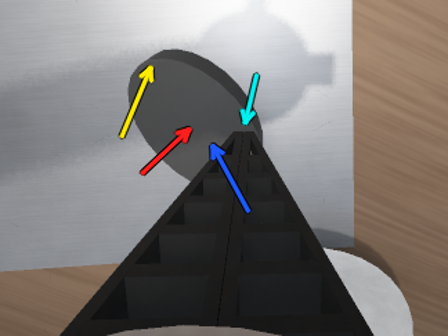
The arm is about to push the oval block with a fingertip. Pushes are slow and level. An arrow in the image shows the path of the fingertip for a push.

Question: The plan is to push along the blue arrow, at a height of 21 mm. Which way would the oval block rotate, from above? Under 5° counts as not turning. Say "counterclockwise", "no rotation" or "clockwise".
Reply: no rotation
